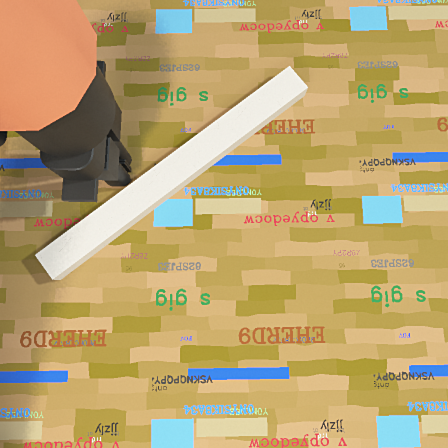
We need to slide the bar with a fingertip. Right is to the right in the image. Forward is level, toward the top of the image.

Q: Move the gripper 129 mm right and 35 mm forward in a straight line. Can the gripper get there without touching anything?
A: No.
